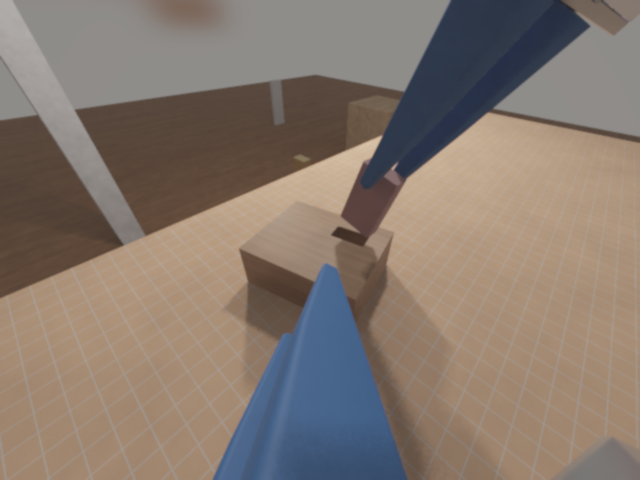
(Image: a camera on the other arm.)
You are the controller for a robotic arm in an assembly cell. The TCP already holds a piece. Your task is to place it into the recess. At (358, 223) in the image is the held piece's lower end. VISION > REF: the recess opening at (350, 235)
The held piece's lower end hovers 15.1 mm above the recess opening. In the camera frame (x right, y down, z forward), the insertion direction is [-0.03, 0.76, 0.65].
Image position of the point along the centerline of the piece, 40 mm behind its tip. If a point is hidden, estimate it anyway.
(379, 182)
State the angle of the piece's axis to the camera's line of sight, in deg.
50°
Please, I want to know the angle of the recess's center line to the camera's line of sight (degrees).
51°
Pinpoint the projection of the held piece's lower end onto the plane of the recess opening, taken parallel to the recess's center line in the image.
(356, 238)
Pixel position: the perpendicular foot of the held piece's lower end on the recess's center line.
(351, 221)
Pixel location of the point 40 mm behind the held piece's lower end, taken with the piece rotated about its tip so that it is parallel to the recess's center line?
(363, 176)
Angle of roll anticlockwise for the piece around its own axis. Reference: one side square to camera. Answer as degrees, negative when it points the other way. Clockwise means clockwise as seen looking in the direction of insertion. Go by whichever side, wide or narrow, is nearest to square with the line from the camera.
-19
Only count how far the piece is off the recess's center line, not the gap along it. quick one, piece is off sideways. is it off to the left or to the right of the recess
to the right
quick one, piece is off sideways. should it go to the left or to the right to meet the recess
to the left
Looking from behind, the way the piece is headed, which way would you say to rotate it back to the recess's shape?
Counterclockwise.
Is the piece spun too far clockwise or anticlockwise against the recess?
clockwise
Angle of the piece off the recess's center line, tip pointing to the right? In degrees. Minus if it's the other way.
-15
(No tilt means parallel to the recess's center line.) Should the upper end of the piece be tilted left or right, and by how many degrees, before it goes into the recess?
Left, 15 degrees
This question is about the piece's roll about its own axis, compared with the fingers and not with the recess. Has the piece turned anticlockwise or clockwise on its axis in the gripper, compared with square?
Anticlockwise
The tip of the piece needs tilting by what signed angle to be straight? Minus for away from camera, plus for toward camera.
+5°
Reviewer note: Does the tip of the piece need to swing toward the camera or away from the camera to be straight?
The tip needs to swing 5° toward the camera.
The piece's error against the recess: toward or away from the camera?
Toward
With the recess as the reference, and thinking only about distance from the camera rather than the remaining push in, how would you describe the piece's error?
Closer to the camera than the target
